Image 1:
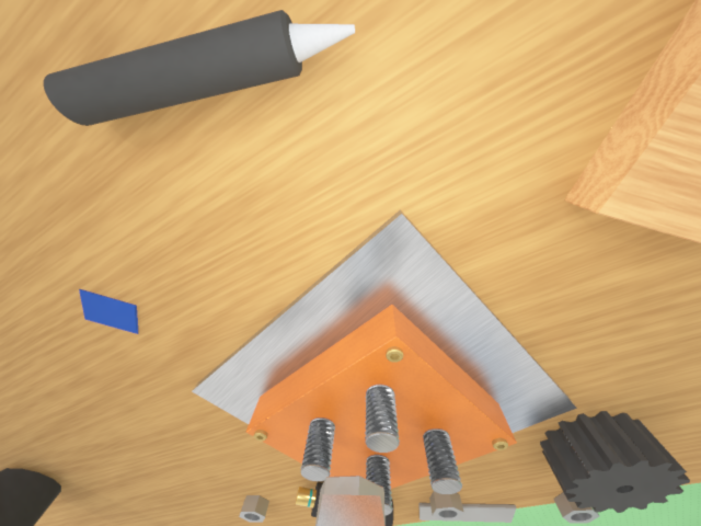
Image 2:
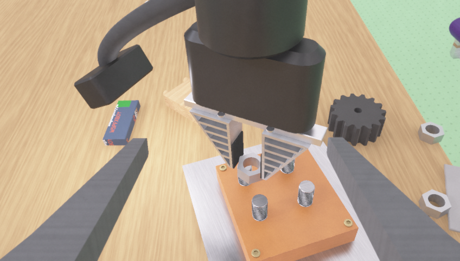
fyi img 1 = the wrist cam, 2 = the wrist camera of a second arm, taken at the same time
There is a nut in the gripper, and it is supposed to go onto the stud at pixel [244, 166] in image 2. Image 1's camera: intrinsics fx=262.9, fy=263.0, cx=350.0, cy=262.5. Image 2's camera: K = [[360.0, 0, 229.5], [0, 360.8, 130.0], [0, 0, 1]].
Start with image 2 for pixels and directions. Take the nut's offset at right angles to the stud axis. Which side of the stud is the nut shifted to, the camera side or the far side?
The camera side, 14 mm.

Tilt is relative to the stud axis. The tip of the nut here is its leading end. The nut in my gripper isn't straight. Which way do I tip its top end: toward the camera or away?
Away from the camera.

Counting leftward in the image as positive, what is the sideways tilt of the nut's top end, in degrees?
-3°

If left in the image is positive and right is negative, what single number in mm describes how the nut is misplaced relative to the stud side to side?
-5 mm

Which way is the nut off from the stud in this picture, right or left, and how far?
Right, 5 mm
